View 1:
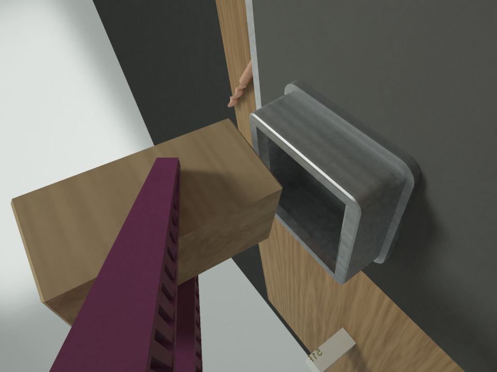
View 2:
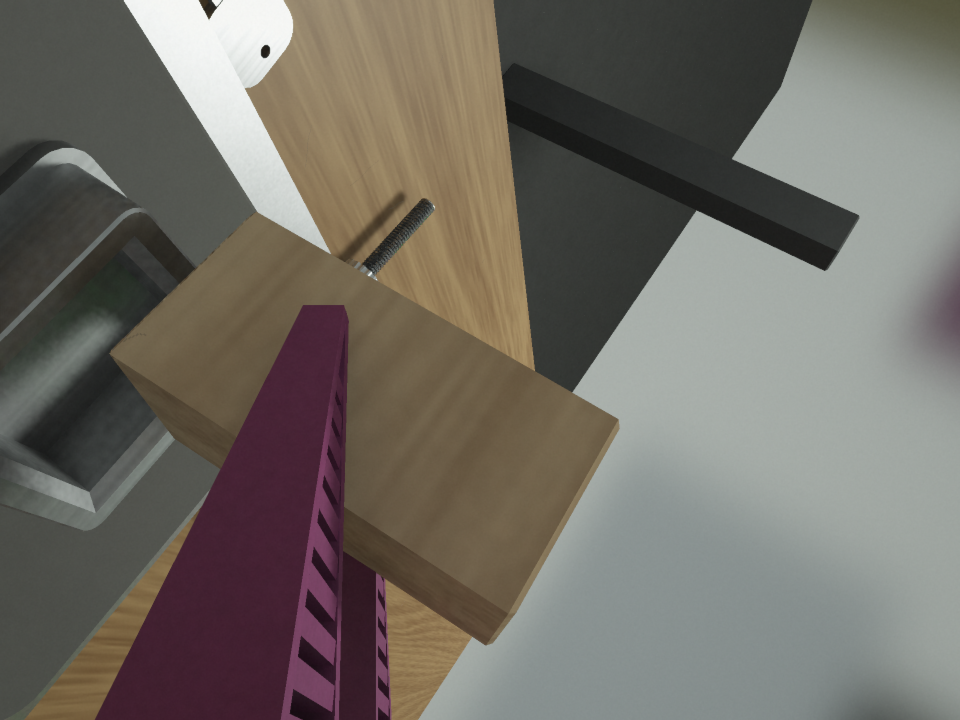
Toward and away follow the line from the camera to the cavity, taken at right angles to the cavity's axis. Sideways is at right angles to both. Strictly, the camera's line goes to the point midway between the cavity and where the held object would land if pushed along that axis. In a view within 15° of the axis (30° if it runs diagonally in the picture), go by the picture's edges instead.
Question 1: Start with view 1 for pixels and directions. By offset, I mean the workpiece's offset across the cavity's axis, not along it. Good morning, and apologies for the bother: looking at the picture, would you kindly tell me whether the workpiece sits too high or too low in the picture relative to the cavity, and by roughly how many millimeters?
Too high, by 12.2 mm
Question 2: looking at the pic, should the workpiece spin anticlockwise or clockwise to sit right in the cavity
anticlockwise
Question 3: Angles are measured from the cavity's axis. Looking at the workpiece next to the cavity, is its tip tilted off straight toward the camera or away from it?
Its tip is tilted off away from the camera.
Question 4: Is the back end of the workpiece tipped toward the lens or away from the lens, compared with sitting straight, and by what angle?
Toward the lens, 4°
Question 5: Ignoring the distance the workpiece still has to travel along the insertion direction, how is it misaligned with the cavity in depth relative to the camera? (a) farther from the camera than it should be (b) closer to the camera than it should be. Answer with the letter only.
a
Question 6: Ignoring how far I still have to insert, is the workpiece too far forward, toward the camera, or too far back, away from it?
It's too far back.
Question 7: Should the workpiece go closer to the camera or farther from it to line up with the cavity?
Closer
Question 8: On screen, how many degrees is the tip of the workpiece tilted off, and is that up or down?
6°, down
